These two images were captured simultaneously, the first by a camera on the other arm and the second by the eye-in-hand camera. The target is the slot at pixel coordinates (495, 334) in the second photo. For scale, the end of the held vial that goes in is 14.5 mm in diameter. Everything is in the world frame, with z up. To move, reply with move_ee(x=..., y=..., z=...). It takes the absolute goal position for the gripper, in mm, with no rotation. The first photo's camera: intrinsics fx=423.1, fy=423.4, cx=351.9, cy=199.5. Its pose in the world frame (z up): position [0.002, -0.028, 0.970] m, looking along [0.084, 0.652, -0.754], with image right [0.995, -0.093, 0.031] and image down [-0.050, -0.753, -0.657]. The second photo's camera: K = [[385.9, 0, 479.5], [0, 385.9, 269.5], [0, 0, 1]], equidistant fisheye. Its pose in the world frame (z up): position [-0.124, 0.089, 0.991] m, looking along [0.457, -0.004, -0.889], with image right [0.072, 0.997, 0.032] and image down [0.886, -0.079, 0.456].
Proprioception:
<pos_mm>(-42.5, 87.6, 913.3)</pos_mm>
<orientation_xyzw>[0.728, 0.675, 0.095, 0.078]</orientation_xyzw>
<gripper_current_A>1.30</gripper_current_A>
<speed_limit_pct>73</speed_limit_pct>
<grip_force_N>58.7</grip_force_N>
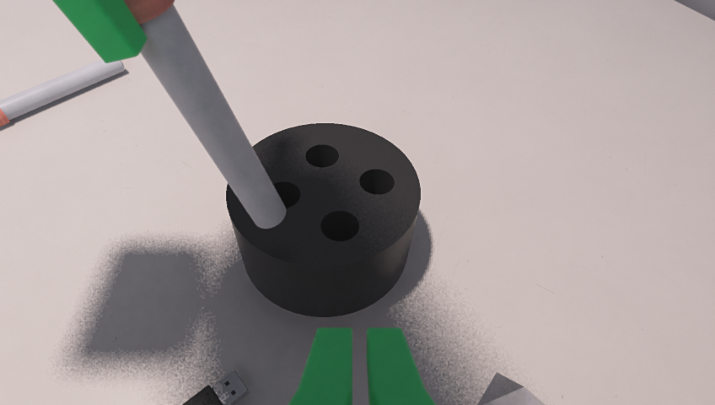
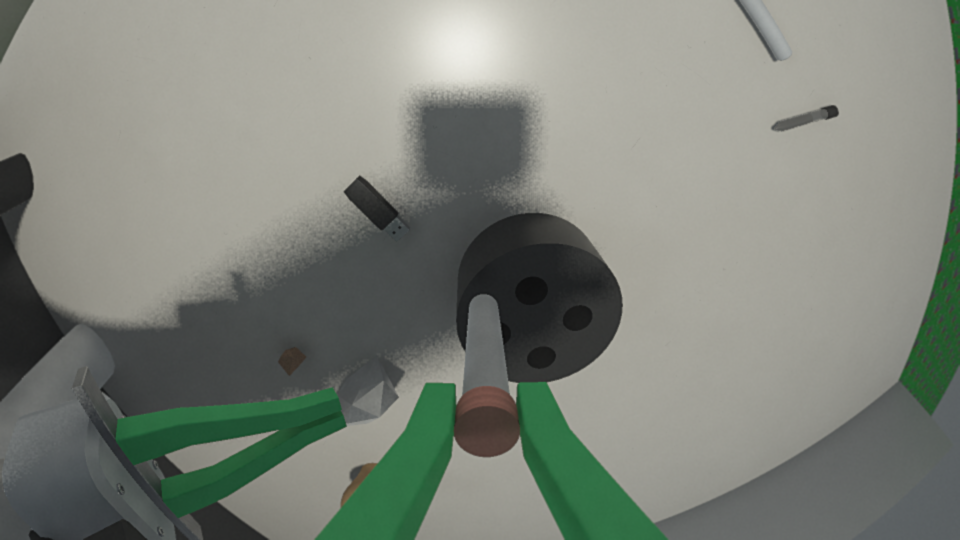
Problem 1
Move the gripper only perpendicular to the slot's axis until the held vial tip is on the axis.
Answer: move_ee(x=-12.1, y=93.3, z=913.3)
